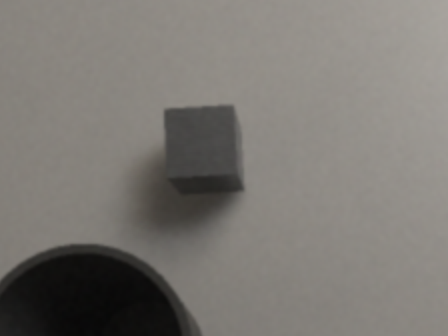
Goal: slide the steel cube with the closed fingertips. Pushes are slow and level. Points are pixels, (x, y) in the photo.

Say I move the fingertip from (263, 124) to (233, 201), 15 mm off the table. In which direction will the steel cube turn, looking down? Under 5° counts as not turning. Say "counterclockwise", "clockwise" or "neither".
clockwise
